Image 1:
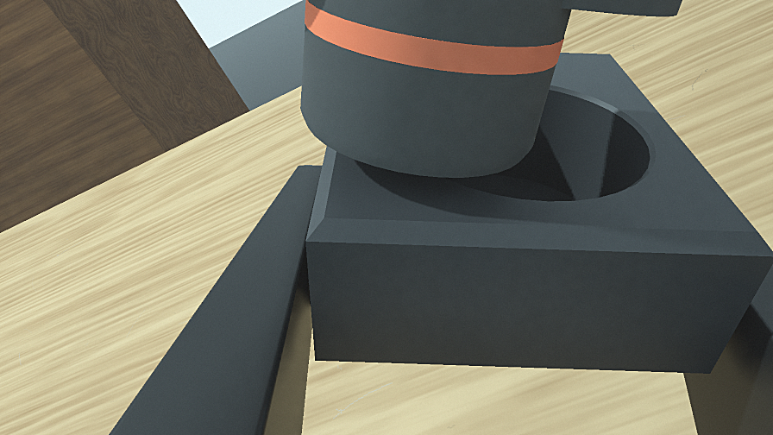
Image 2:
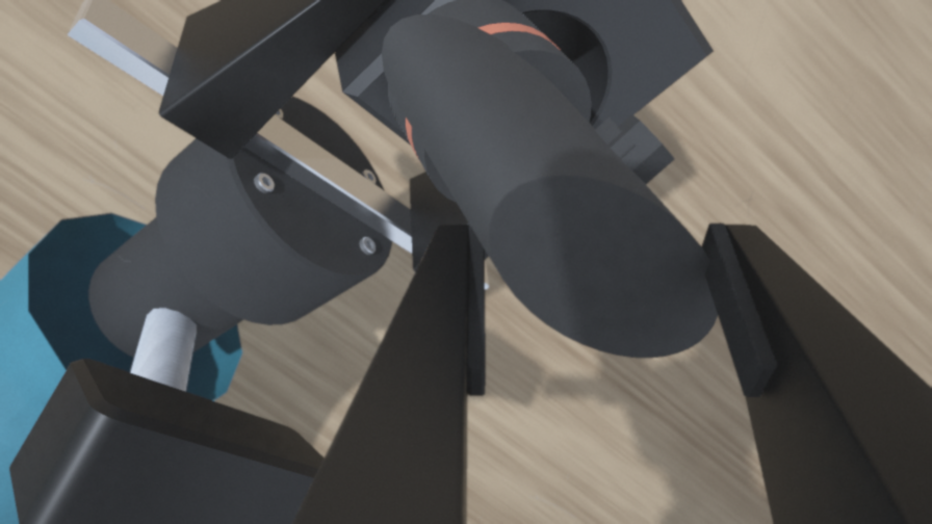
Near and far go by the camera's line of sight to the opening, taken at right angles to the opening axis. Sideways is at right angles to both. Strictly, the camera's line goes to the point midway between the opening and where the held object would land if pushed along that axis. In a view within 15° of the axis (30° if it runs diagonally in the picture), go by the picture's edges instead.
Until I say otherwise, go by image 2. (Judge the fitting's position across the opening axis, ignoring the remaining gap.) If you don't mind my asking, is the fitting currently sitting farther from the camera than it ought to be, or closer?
closer
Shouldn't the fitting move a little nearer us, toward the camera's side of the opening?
No
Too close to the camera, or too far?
Too close.
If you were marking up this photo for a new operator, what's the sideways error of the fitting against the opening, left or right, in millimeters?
Left, 9 mm
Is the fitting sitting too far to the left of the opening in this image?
Yes
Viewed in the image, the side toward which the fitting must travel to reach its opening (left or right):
Right
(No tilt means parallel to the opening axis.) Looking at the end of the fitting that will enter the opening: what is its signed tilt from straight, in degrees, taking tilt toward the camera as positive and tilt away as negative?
4°
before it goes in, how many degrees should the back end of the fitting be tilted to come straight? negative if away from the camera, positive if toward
+4°
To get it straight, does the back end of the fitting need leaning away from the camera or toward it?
Toward the camera
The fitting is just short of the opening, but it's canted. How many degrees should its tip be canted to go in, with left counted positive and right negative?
-8°
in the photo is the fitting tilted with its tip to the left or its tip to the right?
left
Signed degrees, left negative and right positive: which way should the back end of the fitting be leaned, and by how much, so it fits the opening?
-8°
